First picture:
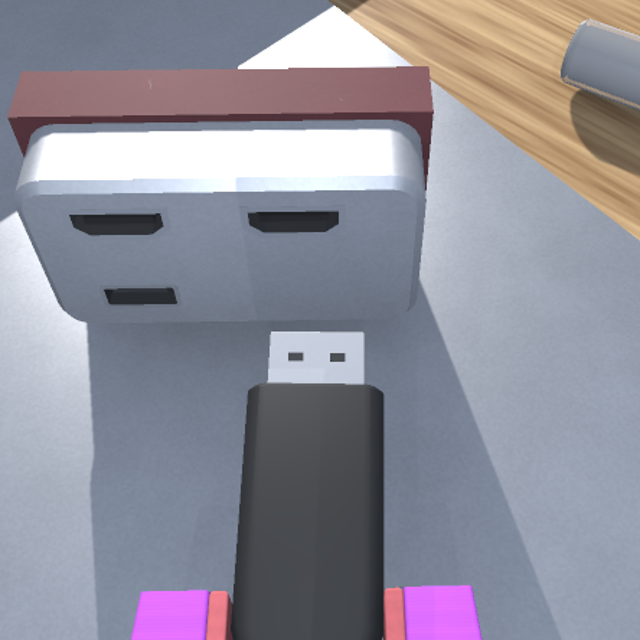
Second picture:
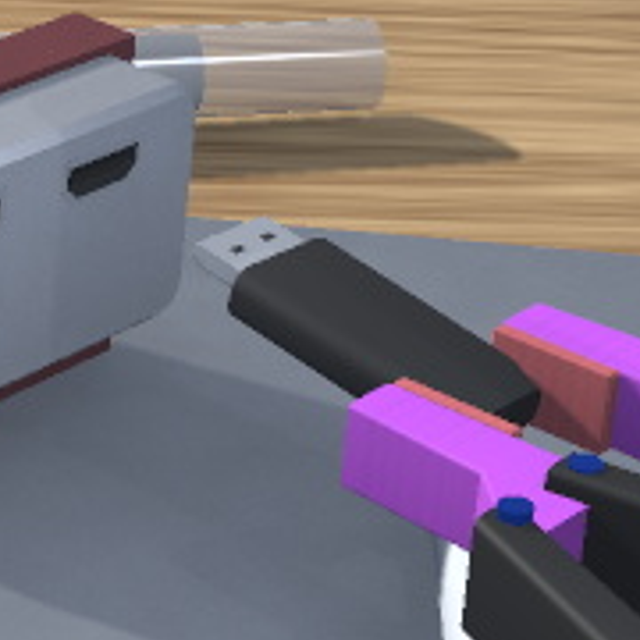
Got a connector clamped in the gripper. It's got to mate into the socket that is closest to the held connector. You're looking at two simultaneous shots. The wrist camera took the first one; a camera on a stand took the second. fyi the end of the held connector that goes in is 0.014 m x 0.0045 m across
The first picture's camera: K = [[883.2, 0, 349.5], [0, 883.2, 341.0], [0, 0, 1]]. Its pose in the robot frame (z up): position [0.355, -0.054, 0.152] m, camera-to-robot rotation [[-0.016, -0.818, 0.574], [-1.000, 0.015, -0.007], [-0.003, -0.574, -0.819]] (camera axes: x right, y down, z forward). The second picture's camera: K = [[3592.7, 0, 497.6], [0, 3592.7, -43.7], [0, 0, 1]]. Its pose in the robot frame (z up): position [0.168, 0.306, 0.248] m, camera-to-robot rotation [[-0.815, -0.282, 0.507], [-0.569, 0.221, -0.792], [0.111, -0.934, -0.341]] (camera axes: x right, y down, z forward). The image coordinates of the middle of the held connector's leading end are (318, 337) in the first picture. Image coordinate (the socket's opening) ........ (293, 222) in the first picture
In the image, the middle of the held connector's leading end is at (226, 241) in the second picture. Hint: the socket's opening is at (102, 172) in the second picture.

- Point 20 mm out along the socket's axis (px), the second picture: (215, 218)

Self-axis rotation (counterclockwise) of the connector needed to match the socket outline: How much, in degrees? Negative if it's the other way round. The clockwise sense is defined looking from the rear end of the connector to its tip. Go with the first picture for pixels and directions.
-0.2
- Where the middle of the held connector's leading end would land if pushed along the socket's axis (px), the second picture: (117, 196)
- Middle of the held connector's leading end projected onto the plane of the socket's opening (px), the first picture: (318, 241)

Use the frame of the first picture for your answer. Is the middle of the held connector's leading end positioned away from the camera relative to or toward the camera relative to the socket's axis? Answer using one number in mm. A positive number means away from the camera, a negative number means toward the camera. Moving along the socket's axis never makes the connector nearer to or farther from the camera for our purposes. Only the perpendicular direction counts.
4.6

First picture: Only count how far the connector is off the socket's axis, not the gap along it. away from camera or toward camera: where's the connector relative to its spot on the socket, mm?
away from camera, 4.6 mm
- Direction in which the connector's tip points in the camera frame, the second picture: [-0.76, -0.44, 0.47]

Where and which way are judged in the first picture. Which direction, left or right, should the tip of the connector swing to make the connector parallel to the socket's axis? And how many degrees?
Left, 1.4°

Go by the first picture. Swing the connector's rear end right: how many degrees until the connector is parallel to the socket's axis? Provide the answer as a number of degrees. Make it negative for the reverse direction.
1.4
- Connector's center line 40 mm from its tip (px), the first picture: (308, 609)
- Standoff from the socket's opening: 19.3 mm
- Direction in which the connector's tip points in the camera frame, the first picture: [0.02, -0.90, 0.43]

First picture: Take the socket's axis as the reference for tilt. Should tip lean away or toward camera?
away

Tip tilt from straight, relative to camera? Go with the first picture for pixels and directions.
9.7° toward the camera.
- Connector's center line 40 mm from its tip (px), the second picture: (450, 388)
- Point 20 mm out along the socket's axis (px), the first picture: (291, 322)

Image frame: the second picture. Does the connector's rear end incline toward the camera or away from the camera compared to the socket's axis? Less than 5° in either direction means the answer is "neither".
neither

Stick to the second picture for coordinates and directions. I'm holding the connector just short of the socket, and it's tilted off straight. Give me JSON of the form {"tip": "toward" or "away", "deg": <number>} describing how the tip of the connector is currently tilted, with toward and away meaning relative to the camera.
{"tip": "toward", "deg": 3.1}

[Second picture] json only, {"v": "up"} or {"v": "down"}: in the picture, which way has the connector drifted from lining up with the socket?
{"v": "down"}

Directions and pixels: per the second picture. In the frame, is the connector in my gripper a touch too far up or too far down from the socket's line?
down
